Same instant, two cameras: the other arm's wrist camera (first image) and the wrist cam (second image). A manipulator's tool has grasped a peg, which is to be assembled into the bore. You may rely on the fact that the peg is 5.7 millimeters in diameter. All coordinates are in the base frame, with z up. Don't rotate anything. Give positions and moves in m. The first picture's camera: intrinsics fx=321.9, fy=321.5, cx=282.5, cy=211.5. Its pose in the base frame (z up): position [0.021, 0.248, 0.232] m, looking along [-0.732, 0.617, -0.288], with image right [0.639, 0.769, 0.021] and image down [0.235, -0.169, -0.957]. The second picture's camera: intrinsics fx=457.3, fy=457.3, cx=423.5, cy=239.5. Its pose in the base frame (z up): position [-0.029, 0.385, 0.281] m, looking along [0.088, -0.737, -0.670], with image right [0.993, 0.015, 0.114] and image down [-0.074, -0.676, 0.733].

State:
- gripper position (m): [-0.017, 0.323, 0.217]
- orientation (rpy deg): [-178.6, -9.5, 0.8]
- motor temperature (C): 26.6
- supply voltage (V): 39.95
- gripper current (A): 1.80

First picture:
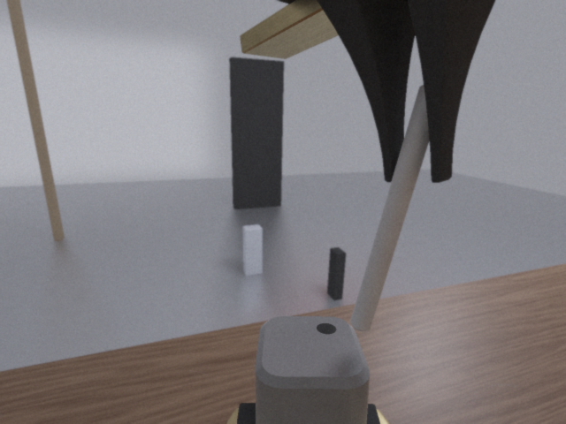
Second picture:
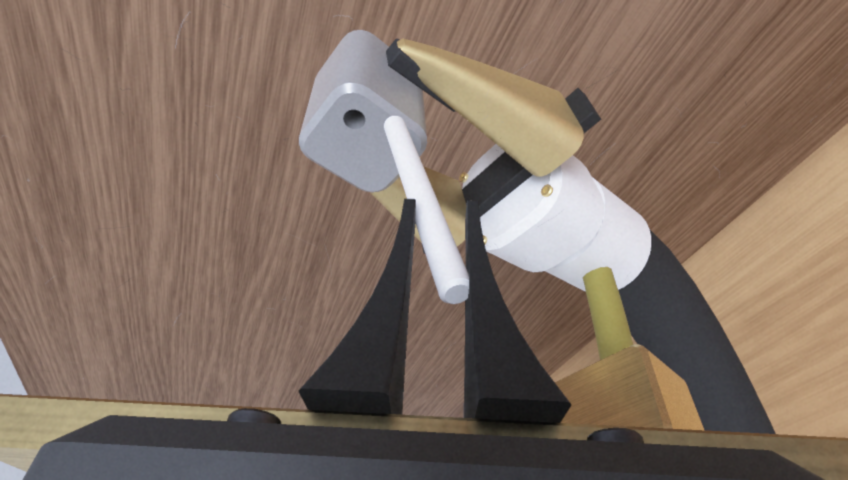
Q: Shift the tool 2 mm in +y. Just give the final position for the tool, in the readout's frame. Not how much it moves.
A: [-0.017, 0.325, 0.217]
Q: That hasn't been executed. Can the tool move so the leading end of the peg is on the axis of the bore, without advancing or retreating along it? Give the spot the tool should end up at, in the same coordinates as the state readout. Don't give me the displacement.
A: [-0.028, 0.322, 0.216]
